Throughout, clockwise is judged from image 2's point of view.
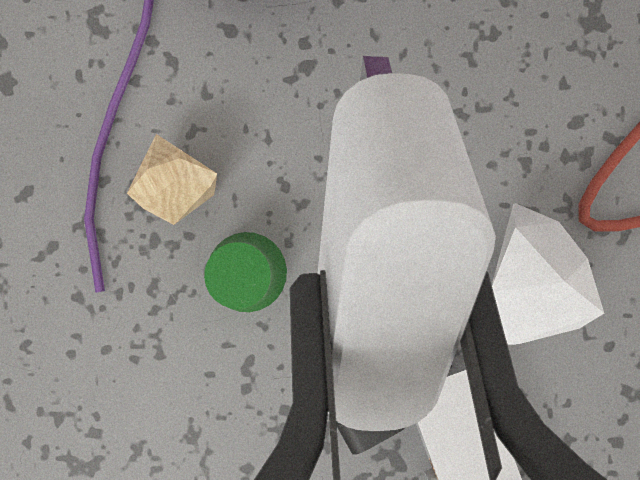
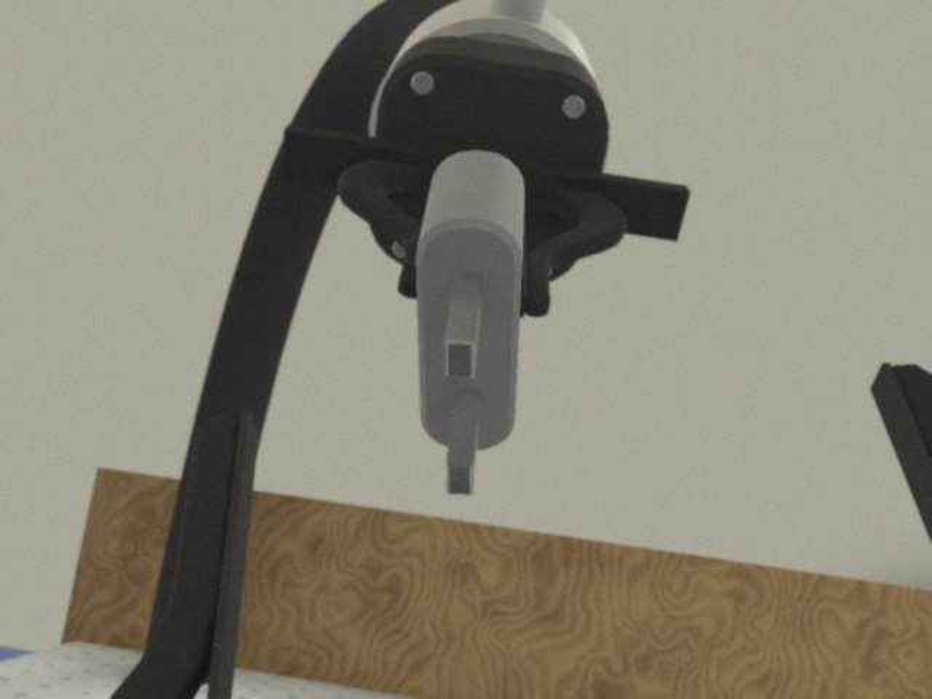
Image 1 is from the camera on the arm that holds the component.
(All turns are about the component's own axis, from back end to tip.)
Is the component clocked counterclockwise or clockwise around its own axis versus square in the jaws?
counterclockwise
